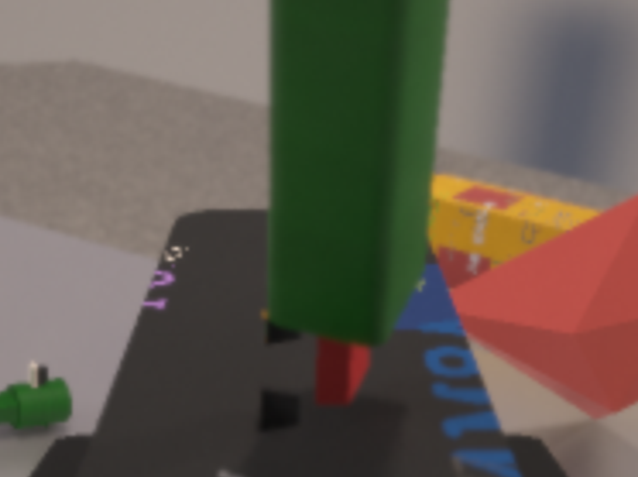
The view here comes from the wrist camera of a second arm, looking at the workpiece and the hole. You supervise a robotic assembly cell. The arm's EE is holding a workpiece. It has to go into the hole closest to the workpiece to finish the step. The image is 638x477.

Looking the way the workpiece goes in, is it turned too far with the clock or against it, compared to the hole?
With it
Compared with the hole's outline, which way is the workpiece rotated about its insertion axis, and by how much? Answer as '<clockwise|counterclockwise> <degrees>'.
clockwise 22
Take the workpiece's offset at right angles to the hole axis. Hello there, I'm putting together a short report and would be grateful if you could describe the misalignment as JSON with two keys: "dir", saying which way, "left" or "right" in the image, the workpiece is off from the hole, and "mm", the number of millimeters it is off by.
{"dir": "right", "mm": 4.5}
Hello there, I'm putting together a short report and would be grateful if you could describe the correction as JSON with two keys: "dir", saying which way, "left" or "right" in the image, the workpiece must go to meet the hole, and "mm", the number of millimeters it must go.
{"dir": "left", "mm": 4.5}
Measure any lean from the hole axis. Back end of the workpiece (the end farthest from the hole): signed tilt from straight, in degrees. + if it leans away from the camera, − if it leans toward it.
-13°
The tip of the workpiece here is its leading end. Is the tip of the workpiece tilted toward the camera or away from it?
away
